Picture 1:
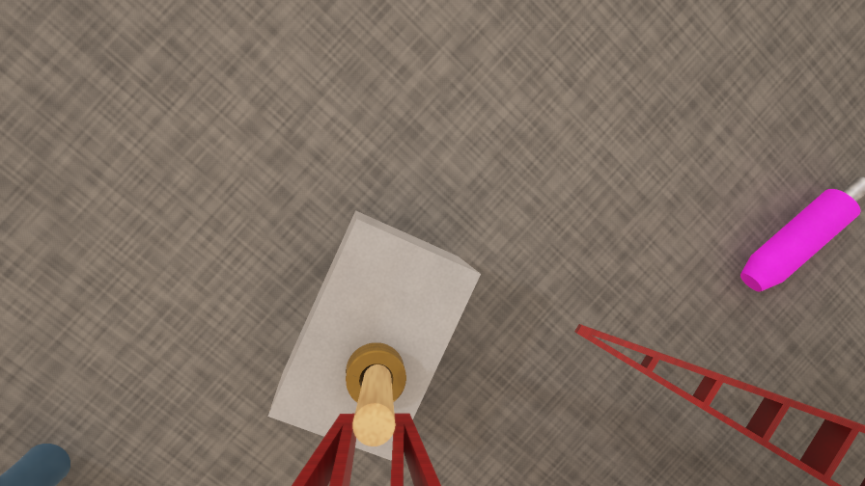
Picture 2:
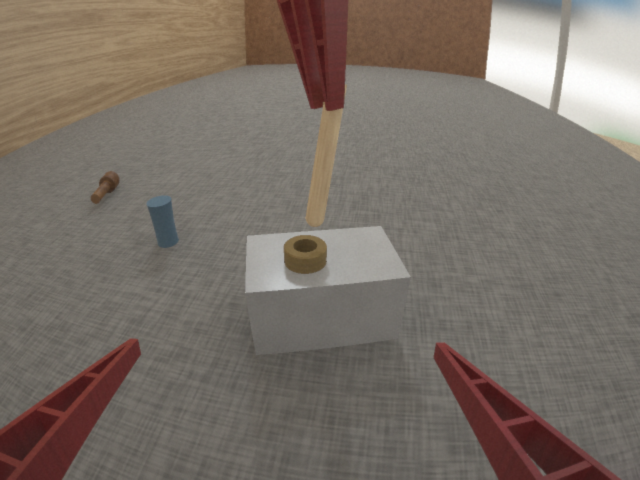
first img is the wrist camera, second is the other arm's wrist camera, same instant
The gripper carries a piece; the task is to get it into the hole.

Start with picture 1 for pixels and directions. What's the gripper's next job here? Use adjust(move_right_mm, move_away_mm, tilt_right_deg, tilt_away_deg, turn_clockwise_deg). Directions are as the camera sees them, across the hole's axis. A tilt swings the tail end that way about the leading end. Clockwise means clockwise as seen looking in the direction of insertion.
adjust(-0.4, 3.4, 2, 13, 0)
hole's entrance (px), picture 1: x=376, y=380
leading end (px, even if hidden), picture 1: x=377, y=376
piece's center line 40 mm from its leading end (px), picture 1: x=374, y=414
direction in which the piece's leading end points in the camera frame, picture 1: [-0.09, 0.09, 0.99]
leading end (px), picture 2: x=313, y=226
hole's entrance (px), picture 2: x=305, y=245
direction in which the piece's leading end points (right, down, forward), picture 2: [-0.16, 0.91, 0.38]
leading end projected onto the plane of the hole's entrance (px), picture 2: x=313, y=242
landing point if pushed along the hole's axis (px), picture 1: x=376, y=366
